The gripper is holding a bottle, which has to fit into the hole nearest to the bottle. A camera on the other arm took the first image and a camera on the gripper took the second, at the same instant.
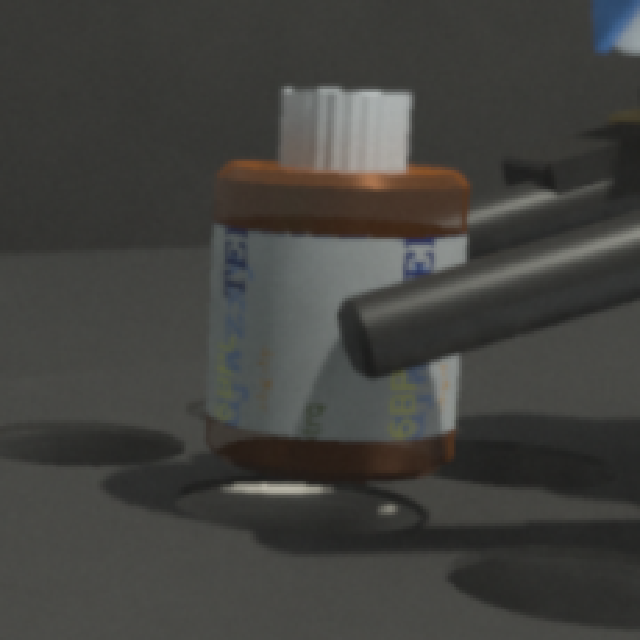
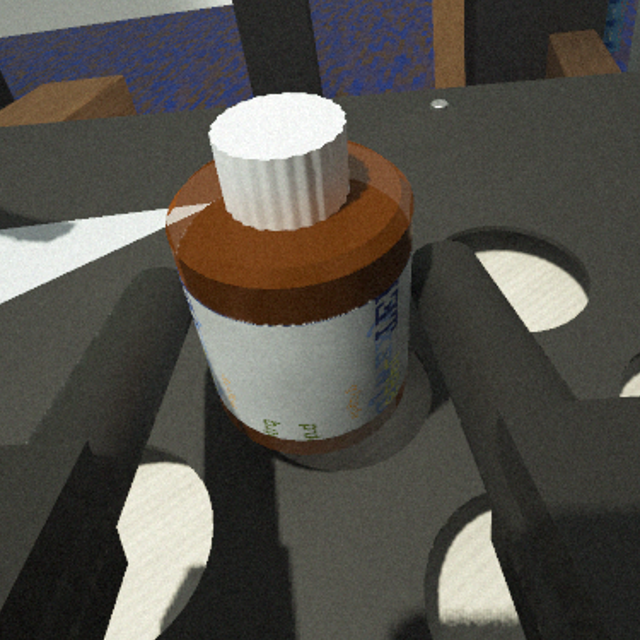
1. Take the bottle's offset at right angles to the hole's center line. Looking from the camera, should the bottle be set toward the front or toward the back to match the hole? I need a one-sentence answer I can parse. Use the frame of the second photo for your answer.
It should be set toward the back.

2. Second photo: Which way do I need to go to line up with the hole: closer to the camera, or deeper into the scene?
Deeper into the scene.

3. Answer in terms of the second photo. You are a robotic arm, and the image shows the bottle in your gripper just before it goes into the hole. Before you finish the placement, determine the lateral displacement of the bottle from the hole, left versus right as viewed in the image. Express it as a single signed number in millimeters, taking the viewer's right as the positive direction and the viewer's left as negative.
-5.7 mm

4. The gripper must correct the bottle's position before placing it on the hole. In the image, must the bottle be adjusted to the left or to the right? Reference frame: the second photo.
To the right
